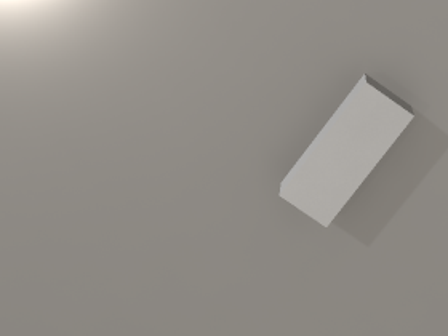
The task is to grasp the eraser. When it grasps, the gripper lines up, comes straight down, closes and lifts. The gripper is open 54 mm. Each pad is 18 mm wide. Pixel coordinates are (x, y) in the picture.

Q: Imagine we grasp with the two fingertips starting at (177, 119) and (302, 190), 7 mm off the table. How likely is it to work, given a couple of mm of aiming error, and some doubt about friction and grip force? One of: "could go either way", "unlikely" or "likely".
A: unlikely
